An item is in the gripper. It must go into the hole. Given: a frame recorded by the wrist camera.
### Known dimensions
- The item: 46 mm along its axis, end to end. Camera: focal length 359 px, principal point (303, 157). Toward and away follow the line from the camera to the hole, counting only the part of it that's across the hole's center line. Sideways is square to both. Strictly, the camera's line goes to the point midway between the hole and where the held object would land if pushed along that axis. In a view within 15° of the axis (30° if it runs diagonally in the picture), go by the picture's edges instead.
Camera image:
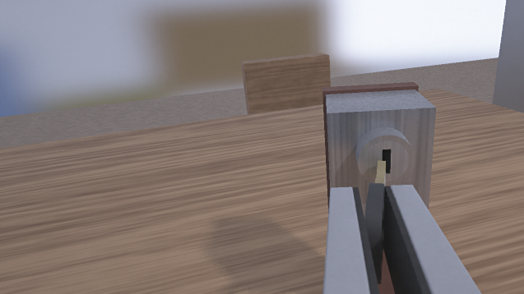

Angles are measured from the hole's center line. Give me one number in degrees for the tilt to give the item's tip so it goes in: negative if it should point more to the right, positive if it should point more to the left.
+10°

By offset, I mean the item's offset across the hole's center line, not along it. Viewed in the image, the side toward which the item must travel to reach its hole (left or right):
Right

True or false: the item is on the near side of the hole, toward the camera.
False

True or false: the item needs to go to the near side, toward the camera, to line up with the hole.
True

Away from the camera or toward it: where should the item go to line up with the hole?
Toward it
